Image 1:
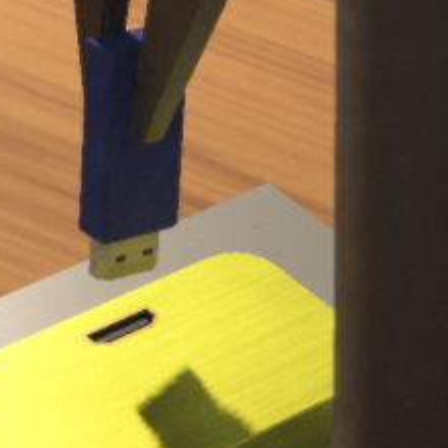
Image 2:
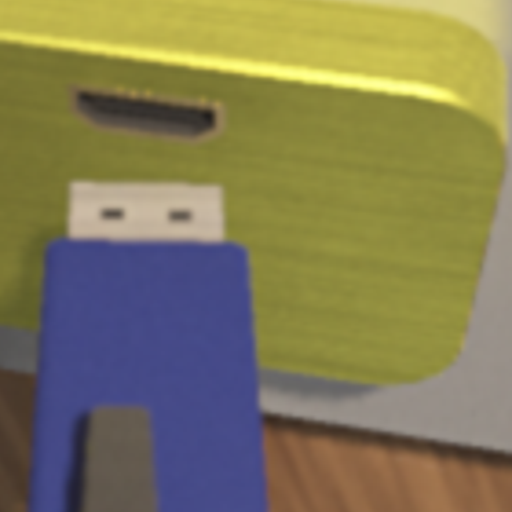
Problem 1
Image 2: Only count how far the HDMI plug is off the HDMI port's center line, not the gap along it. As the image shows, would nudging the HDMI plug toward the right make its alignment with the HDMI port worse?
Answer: Yes

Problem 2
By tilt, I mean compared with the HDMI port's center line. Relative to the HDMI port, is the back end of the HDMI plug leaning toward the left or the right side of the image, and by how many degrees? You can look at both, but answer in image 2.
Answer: Toward the right side, 9 degrees

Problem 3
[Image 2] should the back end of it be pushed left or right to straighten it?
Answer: left

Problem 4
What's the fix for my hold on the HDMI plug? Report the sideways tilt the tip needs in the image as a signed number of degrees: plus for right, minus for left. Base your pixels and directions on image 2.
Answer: 9°

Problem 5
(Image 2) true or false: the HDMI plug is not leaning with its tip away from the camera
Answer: false

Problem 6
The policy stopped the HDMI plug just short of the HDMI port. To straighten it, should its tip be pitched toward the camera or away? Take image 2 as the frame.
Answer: Its tip should be pitched toward the camera.

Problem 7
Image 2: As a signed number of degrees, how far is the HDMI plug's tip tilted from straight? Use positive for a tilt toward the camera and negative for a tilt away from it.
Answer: -8°

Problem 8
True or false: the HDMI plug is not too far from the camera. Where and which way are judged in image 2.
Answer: True

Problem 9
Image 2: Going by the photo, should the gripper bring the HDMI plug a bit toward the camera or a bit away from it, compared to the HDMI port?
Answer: A bit away from the camera, 1.5 mm.

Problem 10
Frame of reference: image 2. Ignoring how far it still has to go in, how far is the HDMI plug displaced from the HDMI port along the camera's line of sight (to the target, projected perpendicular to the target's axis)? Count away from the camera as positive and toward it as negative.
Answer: -1.5 mm
